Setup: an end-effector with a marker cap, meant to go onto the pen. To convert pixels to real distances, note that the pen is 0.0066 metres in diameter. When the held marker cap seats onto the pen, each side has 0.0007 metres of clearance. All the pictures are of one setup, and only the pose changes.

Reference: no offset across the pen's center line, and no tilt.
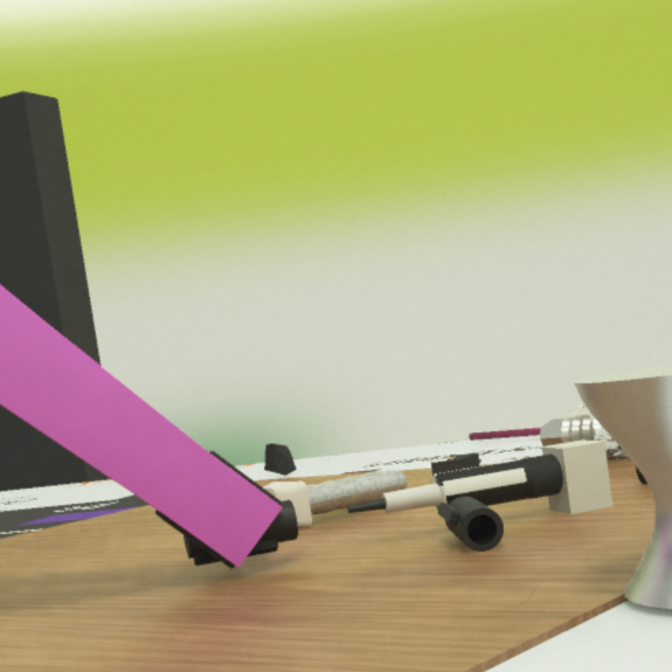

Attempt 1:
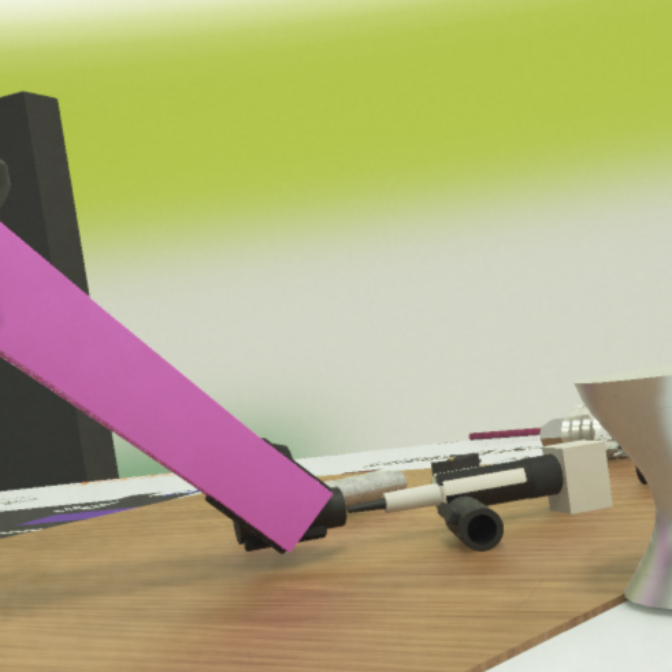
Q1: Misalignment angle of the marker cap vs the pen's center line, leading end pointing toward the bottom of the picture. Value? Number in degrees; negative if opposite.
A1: 0.0
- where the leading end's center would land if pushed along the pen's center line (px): (347, 505)
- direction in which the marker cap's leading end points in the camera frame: [0.94, -0.16, 0.29]
